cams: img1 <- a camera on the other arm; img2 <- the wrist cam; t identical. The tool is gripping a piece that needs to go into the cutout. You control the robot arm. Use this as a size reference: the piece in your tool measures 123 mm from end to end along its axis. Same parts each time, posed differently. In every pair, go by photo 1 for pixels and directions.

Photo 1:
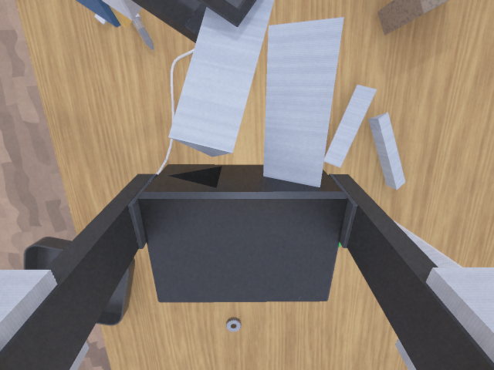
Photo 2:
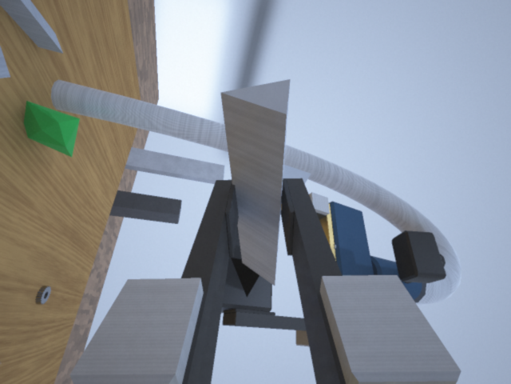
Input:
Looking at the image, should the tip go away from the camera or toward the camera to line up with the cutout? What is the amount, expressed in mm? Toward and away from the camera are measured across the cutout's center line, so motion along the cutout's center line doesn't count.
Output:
Away, 6.5 mm
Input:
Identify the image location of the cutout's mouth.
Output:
[202, 175]
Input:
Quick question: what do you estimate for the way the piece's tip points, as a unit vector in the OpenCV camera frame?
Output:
[-0.25, 0.96, -0.07]
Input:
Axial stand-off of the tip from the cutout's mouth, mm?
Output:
15.0 mm

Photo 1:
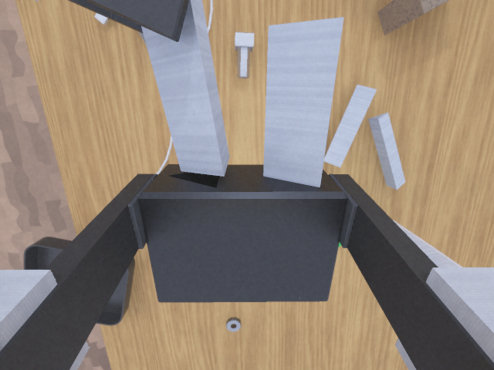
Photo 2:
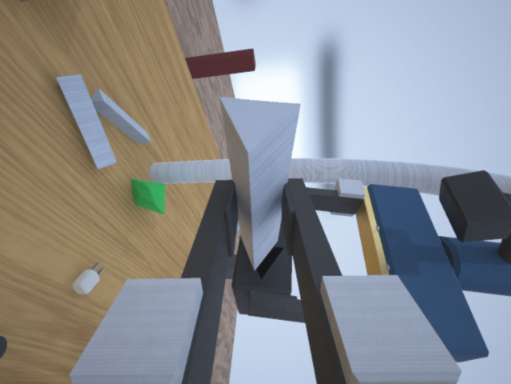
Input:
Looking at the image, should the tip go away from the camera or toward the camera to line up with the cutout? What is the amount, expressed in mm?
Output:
Toward, 4.0 mm
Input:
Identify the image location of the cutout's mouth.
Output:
[202, 175]
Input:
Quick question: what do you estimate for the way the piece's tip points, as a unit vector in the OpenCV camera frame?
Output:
[0.13, 0.90, 0.42]
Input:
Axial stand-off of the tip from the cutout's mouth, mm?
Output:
2.7 mm

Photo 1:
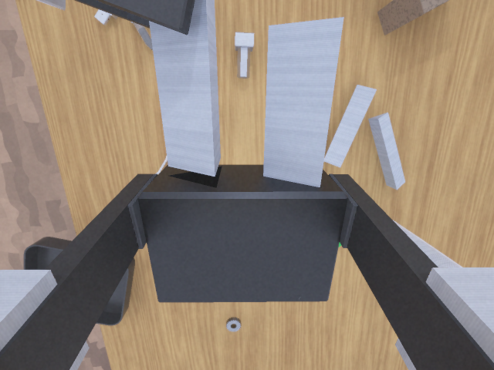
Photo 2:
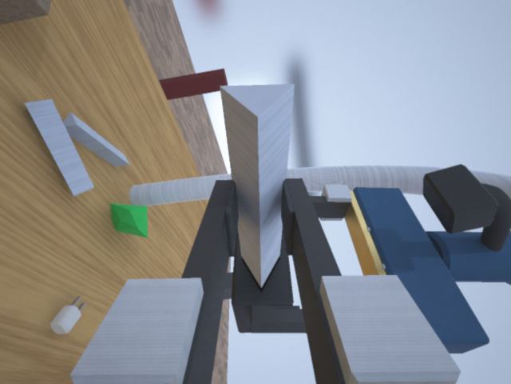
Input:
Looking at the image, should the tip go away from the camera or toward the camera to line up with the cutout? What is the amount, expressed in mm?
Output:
0.0 mm
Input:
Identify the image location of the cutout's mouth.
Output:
[202, 175]
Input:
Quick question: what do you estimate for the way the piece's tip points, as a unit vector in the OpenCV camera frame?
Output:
[-0.01, 0.92, 0.40]
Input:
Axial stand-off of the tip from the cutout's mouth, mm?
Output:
5.0 mm

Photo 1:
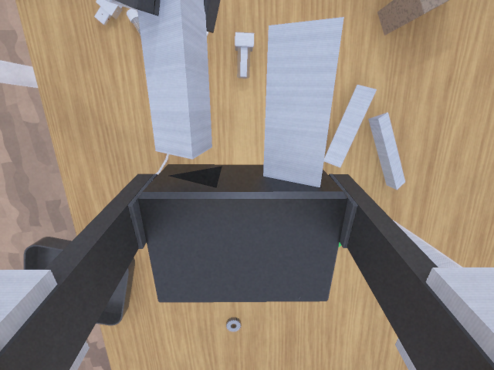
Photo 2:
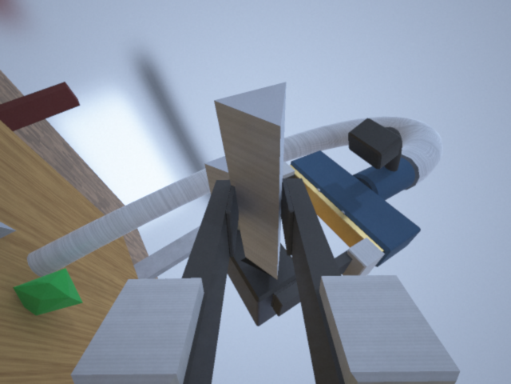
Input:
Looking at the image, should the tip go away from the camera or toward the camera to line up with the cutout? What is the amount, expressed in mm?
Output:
Toward, 1.7 mm
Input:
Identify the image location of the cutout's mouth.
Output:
[202, 175]
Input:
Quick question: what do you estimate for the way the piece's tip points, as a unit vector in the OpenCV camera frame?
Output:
[0.00, 0.94, 0.33]
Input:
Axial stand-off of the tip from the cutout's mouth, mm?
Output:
12.1 mm
